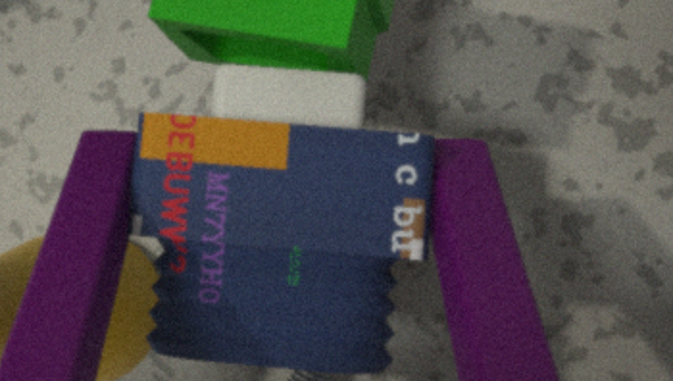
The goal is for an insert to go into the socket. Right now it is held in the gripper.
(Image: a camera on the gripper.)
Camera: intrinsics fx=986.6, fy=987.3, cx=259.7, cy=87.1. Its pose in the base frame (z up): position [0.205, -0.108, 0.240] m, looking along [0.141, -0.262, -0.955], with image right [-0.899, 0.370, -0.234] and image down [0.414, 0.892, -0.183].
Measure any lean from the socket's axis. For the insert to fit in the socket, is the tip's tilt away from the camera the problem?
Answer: No
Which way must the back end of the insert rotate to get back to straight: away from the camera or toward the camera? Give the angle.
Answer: Toward the camera, 3°
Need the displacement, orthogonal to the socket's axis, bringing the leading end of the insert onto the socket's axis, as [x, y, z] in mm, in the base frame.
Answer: [4.0, -3.0, 2.9]
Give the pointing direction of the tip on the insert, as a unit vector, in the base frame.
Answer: [-0.46, -0.89, 0.02]
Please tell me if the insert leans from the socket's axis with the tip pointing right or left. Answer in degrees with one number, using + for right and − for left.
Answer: -8
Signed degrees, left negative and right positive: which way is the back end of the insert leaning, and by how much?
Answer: +8°
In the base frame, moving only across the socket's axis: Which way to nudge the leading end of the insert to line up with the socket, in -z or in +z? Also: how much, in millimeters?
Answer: +z, 2.9 mm
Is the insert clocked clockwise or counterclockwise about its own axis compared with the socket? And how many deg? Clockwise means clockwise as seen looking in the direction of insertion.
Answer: Clockwise, 12°
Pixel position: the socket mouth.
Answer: (260, 54)
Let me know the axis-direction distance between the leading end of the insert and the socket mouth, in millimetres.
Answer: 2.1 mm
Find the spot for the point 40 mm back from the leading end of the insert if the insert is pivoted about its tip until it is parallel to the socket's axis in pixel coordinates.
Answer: (233, 324)
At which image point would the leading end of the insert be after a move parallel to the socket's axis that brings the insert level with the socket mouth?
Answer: (293, 64)
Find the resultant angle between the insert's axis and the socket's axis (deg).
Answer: 9°
